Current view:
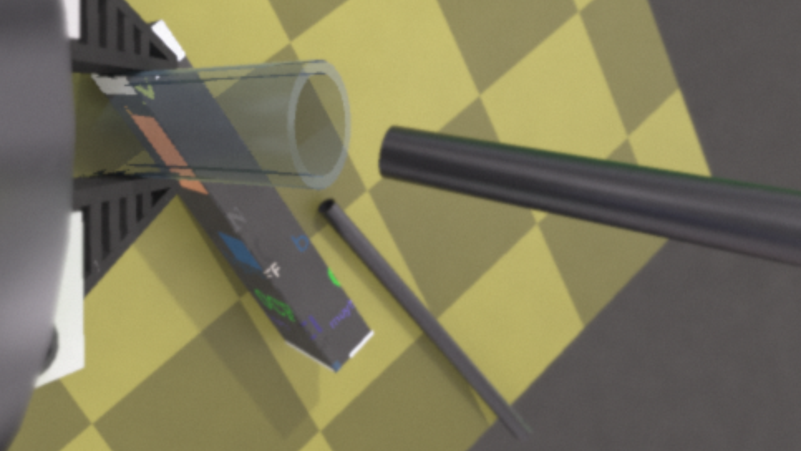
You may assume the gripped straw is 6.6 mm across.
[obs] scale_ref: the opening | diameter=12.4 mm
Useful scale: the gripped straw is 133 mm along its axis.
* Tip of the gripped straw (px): (389, 151)
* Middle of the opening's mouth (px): (321, 124)
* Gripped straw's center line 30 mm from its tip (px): (707, 211)
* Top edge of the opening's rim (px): (322, 72)
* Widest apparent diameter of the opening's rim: 104 px
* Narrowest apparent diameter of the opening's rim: 51 px
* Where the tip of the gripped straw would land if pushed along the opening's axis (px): (348, 150)
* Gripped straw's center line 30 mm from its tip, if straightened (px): (713, 160)
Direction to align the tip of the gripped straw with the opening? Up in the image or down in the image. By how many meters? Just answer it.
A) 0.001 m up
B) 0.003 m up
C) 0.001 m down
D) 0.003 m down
B
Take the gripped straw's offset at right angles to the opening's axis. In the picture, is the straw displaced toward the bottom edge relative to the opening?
Yes
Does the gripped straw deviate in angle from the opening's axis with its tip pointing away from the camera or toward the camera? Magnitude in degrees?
Toward, 4 degrees
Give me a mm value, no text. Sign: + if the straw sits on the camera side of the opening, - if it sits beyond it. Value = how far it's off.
-7
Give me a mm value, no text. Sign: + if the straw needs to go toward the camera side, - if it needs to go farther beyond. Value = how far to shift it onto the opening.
7
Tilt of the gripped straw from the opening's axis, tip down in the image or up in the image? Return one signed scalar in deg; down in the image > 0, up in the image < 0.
-9
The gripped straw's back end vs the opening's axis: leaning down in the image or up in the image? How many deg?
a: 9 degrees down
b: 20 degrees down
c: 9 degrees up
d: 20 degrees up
a
